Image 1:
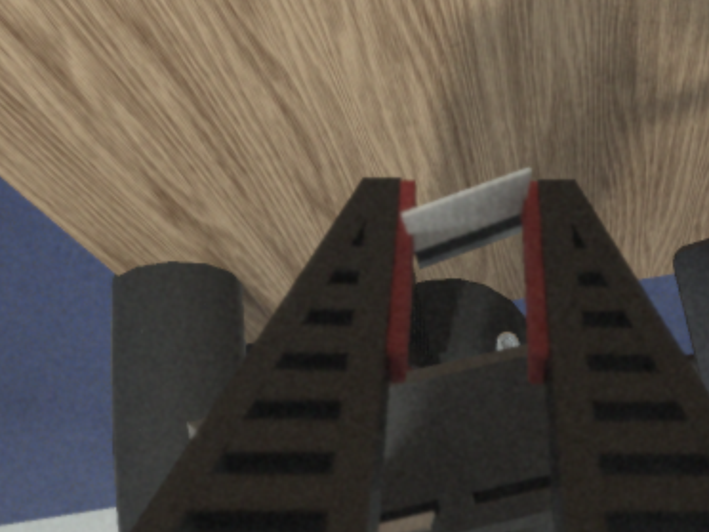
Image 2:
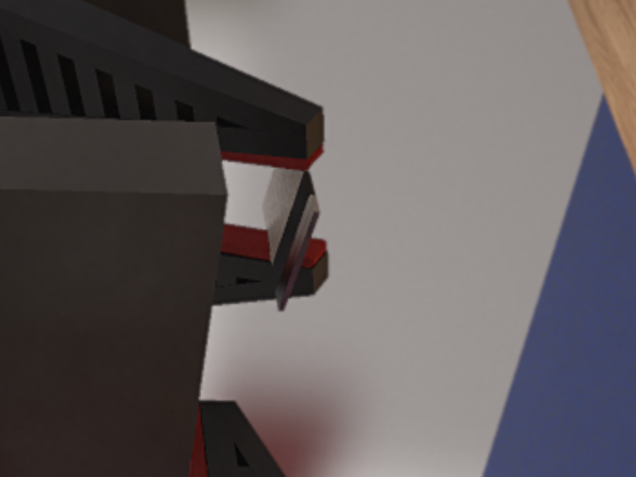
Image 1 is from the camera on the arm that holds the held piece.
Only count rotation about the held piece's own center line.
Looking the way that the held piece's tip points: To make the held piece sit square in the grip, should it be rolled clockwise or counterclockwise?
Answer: clockwise
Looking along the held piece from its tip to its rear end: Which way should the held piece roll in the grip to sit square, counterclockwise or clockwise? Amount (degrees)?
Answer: 21° counterclockwise
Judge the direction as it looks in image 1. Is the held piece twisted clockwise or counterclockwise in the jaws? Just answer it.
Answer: counterclockwise
